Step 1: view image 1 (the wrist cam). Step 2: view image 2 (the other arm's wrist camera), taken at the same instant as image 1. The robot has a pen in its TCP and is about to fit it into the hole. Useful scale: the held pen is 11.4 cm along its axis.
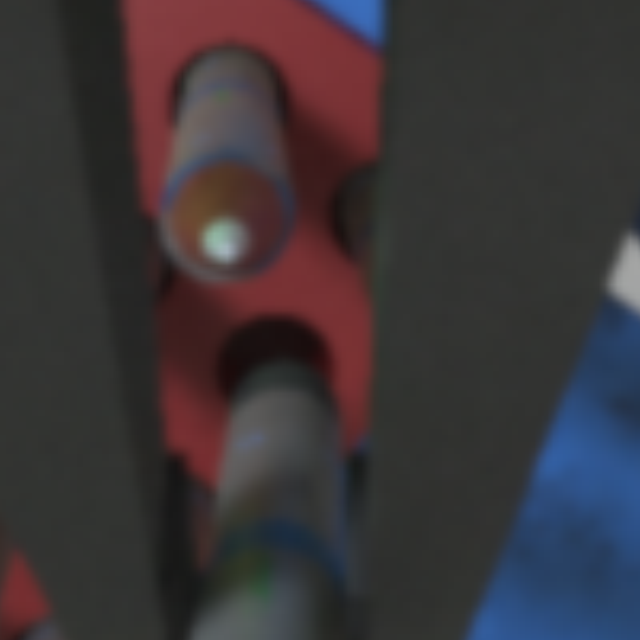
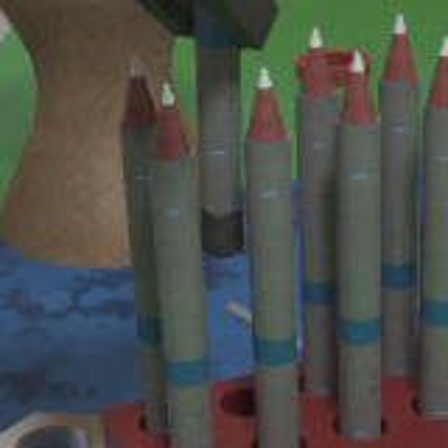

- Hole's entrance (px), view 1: [275, 370]
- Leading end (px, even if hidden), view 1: [286, 413]
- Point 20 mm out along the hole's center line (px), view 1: [279, 416]
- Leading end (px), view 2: [221, 250]
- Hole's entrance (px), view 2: [245, 402]
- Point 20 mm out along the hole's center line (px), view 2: [241, 329]
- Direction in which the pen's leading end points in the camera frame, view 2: [0.03, 0.90, 0.43]
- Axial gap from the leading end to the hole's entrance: 42.9 mm
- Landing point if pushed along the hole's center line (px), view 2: [231, 413]
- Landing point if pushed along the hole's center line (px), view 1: [277, 315]
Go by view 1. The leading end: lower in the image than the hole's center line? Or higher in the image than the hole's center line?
Higher
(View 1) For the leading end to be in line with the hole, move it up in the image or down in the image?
Down
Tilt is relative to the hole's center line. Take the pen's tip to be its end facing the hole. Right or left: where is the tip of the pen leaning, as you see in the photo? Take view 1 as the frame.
right
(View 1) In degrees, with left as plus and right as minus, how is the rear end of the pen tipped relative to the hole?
+2.4°
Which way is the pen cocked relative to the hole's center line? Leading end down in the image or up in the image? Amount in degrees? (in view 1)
Down, 0.1°
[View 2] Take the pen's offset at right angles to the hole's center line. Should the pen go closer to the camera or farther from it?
Farther
